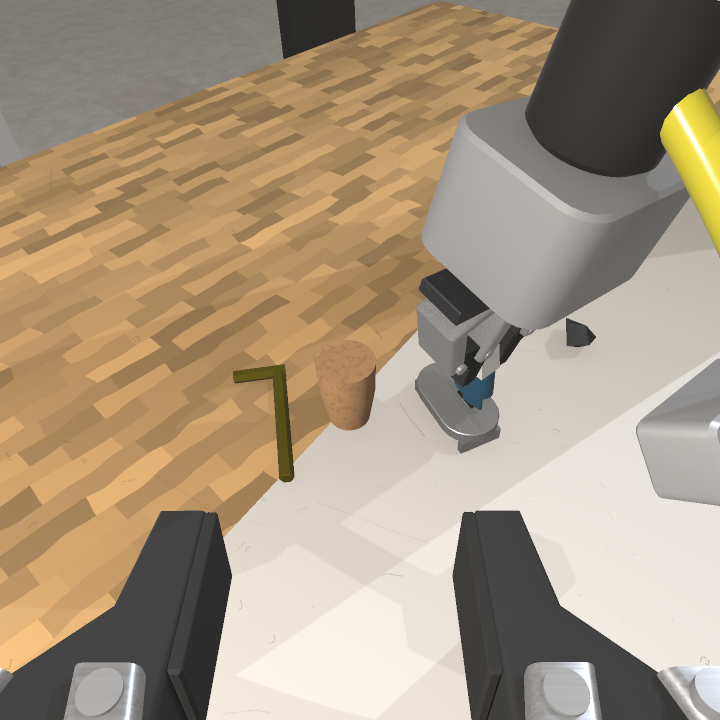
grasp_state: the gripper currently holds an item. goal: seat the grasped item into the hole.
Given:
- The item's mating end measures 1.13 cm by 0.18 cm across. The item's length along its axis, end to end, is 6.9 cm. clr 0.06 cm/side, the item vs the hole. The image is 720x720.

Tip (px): [472, 403]
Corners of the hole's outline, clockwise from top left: [456, 391], [461, 389], [475, 406], [470, 409]
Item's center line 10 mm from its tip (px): [473, 388]
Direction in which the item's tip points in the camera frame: [0.09, 0.71, 0.69]
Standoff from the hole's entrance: 0.20 cm
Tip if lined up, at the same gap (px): [466, 396]
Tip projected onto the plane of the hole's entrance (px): [472, 406]
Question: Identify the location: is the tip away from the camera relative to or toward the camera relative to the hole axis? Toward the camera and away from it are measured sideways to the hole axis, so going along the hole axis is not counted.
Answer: Toward
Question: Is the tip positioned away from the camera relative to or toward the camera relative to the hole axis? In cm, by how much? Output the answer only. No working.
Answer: 0.39 cm toward
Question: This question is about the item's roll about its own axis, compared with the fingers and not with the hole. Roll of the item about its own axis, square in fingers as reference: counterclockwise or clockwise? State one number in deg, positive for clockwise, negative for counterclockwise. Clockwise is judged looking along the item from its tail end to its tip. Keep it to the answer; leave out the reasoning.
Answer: 0
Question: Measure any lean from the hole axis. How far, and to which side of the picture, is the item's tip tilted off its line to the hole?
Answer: 3° to the right
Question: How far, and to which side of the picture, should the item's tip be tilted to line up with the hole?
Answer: 3° to the left
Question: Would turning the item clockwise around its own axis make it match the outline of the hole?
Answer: Yes
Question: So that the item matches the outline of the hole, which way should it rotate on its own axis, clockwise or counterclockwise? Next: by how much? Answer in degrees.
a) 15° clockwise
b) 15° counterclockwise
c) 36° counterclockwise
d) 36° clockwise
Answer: a
